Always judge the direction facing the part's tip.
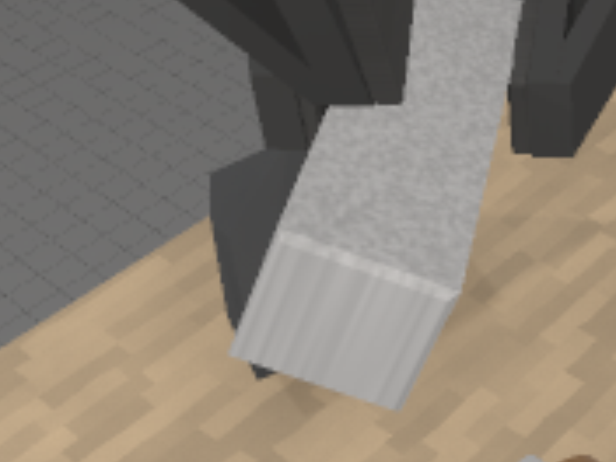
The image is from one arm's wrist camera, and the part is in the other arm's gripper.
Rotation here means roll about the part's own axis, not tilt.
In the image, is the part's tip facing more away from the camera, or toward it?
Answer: Toward
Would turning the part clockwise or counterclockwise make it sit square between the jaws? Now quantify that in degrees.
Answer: Counterclockwise, 24 deg
